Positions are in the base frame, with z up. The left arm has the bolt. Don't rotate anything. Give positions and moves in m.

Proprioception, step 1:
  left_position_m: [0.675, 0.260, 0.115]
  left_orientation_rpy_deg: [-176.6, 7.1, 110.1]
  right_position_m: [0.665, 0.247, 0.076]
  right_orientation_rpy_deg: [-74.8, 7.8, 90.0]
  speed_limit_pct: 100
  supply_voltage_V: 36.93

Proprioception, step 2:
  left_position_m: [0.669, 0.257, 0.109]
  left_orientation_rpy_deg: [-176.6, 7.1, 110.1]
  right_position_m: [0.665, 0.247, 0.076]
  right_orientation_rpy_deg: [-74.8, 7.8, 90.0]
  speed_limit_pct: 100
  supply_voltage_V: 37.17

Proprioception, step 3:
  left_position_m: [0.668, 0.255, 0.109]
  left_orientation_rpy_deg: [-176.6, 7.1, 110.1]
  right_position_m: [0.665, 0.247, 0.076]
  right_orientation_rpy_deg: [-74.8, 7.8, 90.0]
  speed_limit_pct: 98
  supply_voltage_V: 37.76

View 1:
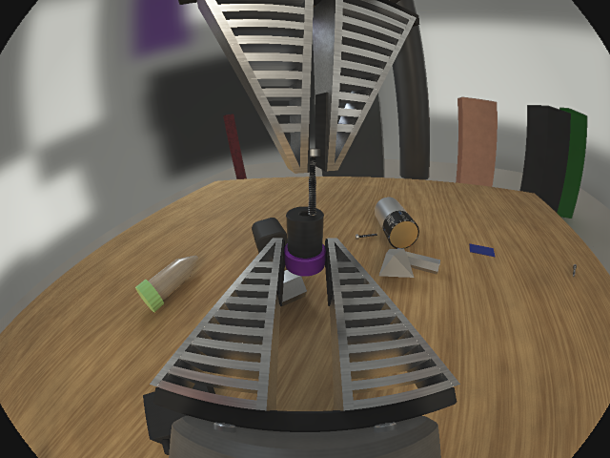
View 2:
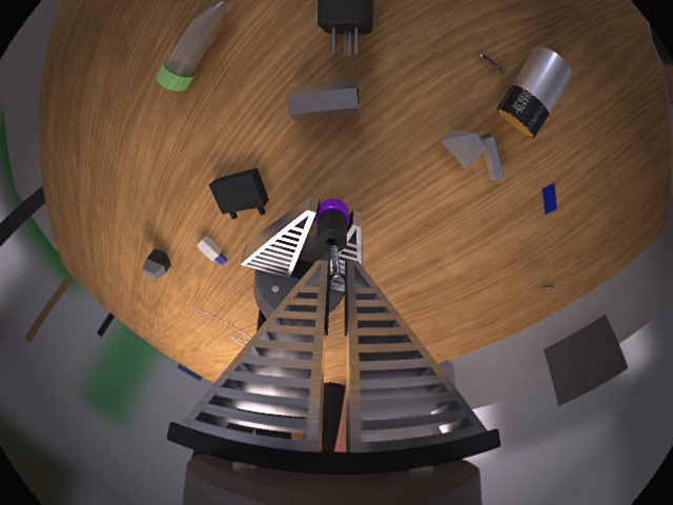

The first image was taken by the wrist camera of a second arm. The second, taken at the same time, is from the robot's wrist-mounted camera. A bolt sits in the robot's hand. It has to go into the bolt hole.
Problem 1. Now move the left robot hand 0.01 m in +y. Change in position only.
[0.000, 0.010, 0.000]
